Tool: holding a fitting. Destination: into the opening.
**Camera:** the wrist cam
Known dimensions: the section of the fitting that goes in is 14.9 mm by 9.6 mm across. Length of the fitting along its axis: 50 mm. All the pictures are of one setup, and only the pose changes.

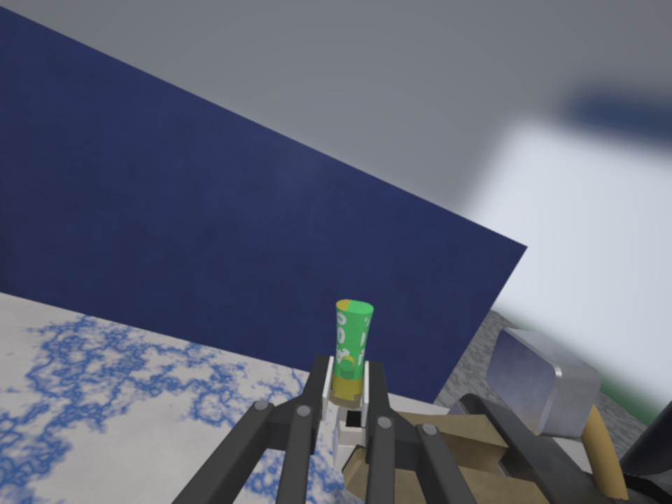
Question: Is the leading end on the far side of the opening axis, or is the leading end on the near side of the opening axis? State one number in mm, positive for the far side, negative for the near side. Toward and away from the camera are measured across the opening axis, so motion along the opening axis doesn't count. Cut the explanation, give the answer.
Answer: -5.7
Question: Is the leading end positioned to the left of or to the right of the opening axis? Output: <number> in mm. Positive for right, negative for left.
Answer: -8.5
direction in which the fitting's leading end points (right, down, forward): [-0.07, 0.95, 0.30]
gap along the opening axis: 11.7 mm

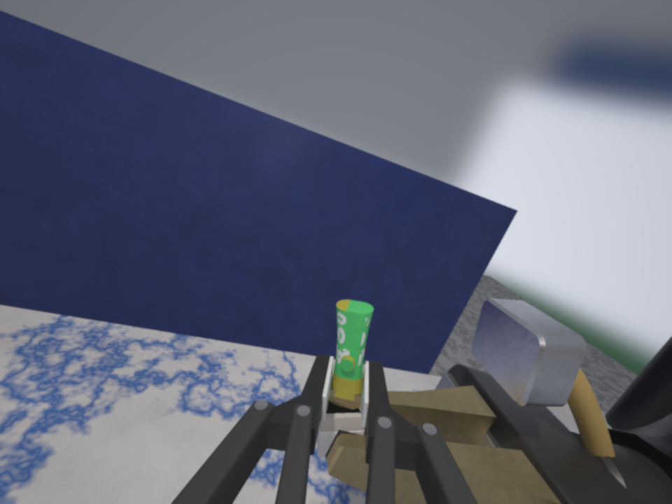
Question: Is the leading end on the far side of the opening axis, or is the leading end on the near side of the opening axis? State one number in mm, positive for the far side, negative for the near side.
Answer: -1.2
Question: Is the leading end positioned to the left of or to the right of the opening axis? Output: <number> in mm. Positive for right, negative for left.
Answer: 1.5
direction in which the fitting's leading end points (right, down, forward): [-0.07, 0.95, 0.30]
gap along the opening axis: 2.3 mm

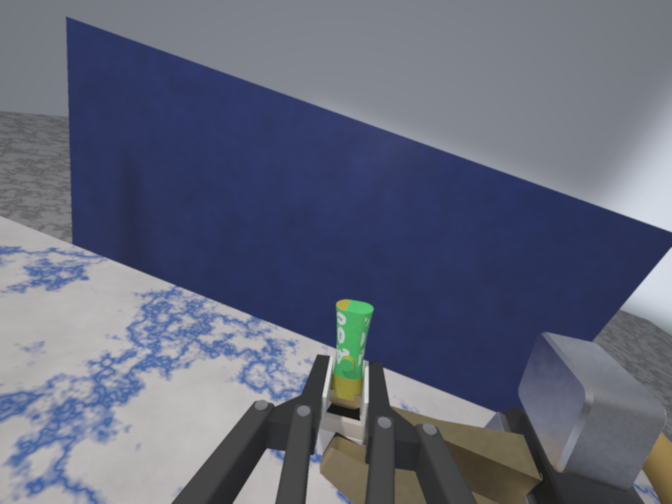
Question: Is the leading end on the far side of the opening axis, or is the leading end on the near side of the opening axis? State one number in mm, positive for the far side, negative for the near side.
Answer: 0.1
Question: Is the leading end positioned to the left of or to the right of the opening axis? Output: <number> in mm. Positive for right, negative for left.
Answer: -0.3
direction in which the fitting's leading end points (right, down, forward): [-0.07, 0.95, 0.30]
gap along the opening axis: 2.9 mm

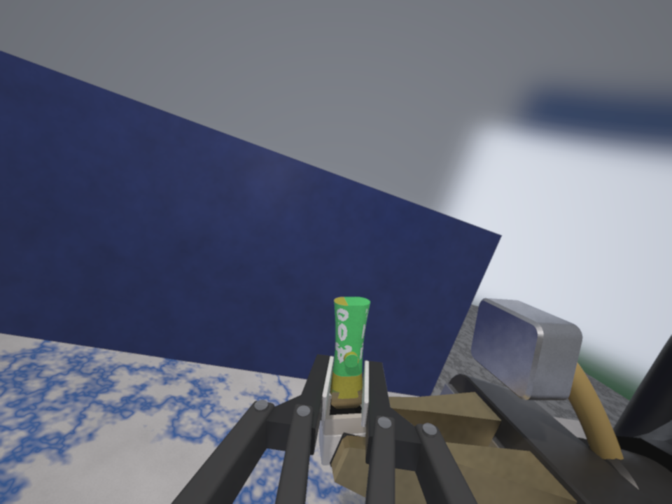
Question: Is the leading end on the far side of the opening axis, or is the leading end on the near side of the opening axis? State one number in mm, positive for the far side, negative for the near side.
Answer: 0.4
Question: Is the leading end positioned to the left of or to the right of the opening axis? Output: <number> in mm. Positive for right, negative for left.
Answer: 0.0
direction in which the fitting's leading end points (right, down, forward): [-0.05, 0.98, 0.19]
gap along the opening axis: 0.7 mm
